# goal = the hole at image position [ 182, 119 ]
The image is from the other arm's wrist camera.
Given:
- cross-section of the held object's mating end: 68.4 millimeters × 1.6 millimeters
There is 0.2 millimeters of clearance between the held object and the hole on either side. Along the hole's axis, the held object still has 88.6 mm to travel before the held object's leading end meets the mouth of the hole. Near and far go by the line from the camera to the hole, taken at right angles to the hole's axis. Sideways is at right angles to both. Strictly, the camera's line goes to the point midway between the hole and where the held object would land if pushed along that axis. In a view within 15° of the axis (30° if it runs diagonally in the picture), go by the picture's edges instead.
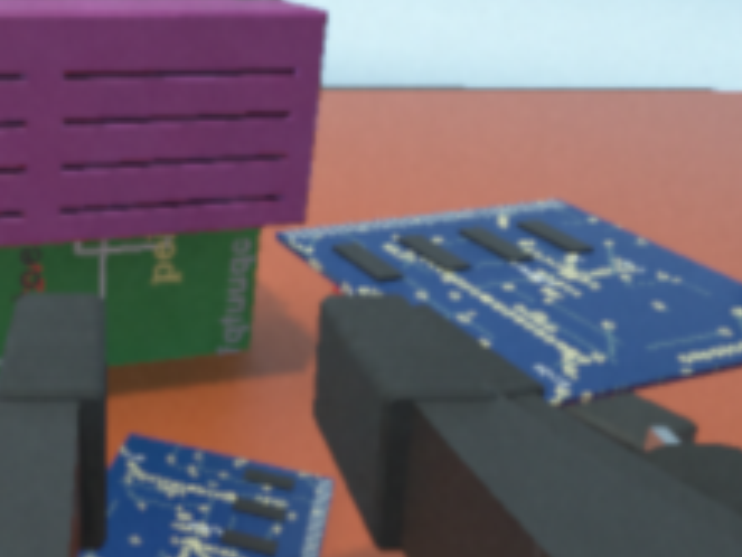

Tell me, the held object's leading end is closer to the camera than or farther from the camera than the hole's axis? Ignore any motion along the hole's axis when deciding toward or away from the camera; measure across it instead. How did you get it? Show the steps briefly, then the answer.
Leading end at (425, 217), hole at (182, 119)
Gap along the axis ≈ 88.6 mm
Pushed straight in, it lands at (234, 116)
Its miss has a component of 44.0 px farther from the camera
Scale that way ≈ 3.15 px/mm
Offset = 44.0 / 3.15 = 14.0 mm
=> farther

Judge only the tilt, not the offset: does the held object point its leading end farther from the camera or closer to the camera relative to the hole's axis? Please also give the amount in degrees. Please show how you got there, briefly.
Leading end at (425, 217)
50 mm back along its center line: (642, 341)
If it were straight, that would be at (631, 327)
The difference has a component of 18.7 px farther from the camera
At about 4.54 px/mm, that's 18.7 / 4.54 = 4.1 mm
Its tail end leans asin(4.1 / 50) = 5° that way, so its leading end points closer to the camera
=> 5 degrees closer

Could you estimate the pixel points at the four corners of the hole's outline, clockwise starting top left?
(67, 120), (289, 112), (288, 118), (67, 126)

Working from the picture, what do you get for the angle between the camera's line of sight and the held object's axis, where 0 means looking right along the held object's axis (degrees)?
46
